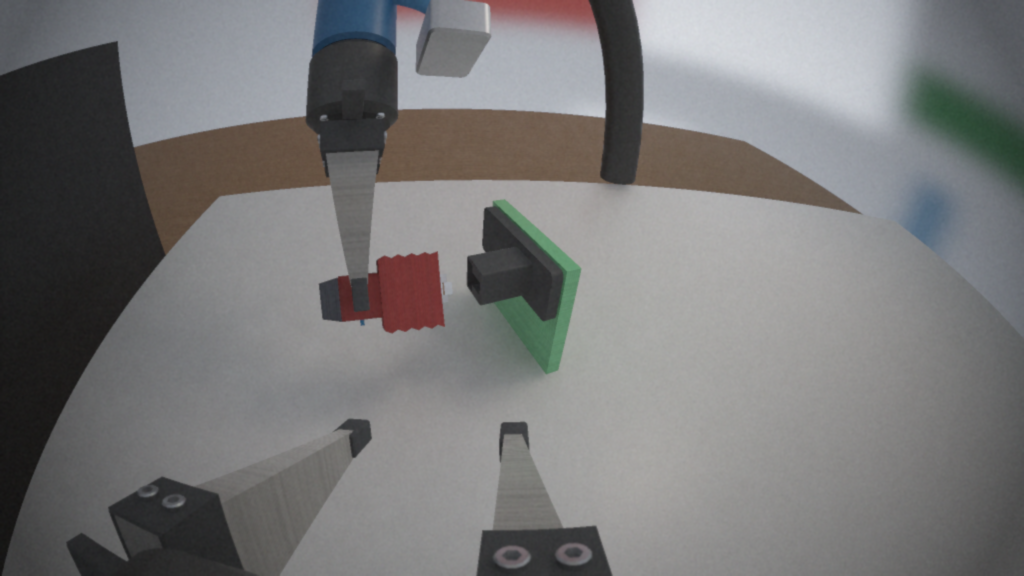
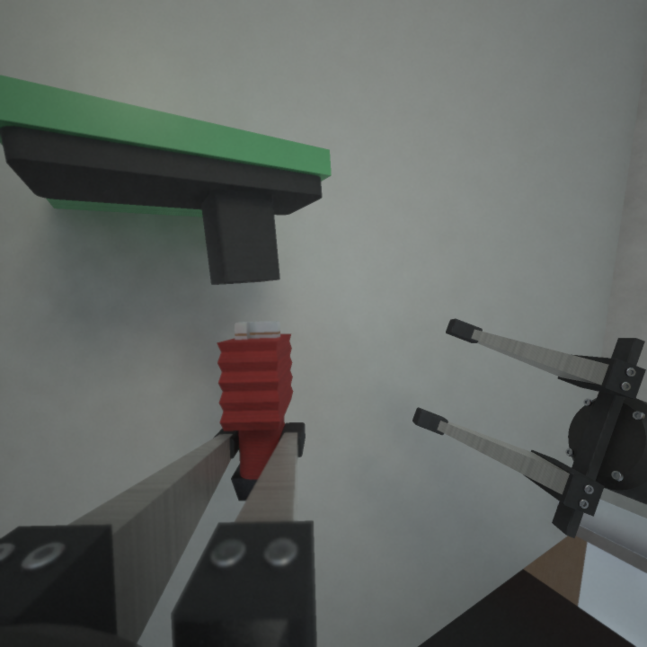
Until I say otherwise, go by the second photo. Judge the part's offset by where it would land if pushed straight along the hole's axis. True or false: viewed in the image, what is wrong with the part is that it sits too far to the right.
True
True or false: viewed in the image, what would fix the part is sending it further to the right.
False
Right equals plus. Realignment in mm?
-4.3 mm
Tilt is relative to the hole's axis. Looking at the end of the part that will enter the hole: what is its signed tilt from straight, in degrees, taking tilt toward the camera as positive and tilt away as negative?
-5°
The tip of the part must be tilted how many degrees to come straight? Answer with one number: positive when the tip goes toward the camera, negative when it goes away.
+5°
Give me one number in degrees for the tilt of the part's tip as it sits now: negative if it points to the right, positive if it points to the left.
-4°
